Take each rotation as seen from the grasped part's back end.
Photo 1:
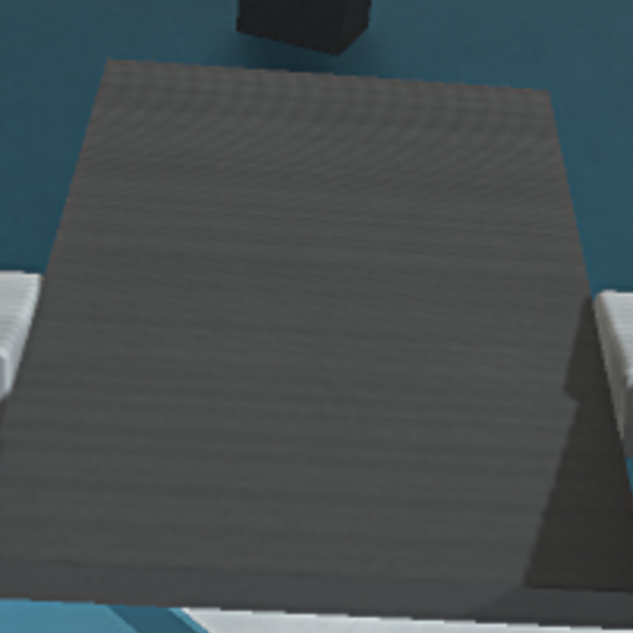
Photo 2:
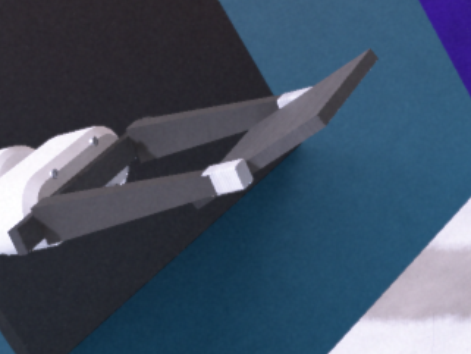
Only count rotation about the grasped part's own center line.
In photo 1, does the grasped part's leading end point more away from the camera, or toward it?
Away
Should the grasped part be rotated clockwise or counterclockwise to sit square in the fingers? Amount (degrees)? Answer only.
3 deg counterclockwise
